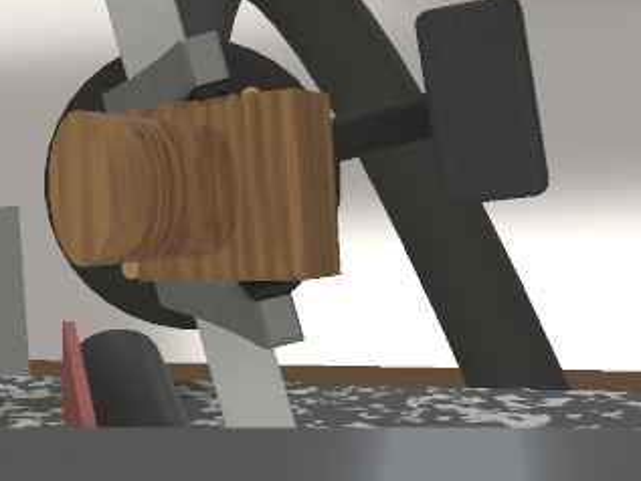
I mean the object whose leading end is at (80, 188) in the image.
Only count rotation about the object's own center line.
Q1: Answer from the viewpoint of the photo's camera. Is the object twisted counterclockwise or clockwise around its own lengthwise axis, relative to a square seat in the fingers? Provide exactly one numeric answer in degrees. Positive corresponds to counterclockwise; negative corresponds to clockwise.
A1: -9

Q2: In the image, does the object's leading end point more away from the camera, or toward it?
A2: Toward
